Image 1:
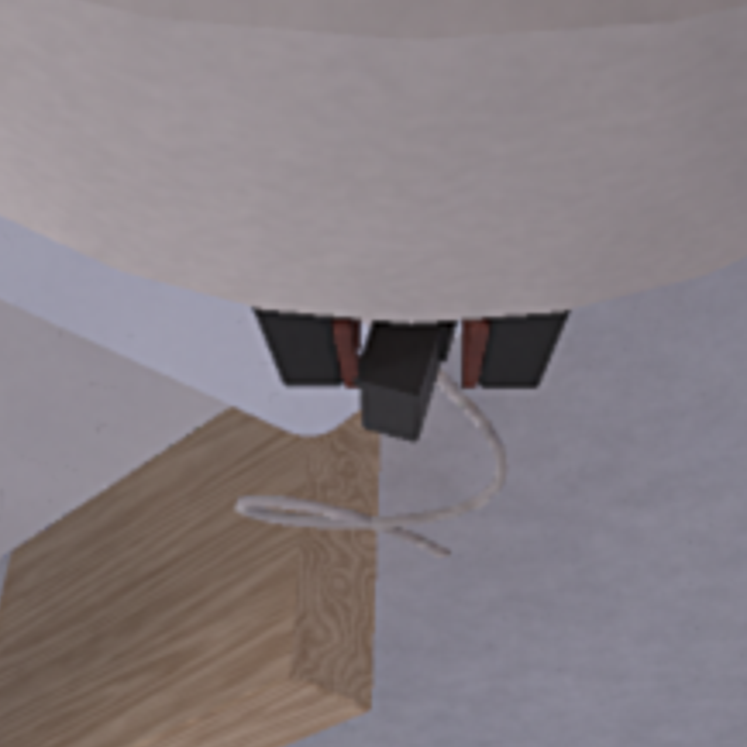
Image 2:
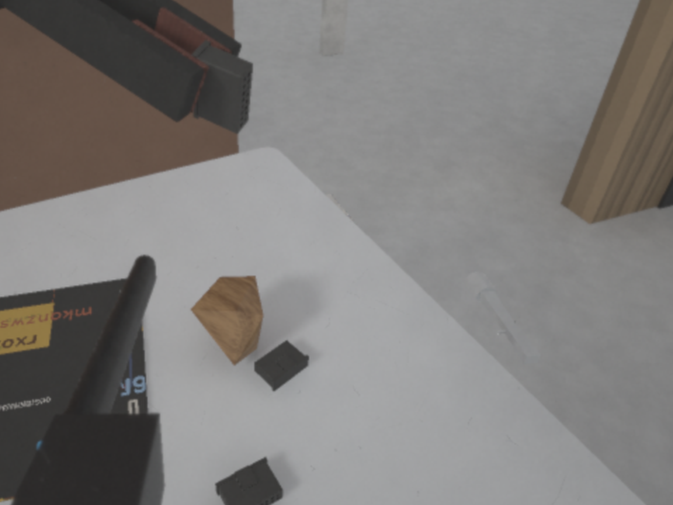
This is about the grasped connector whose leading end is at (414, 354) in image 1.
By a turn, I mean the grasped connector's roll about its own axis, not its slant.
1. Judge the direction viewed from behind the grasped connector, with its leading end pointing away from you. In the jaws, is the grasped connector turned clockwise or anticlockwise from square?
Clockwise
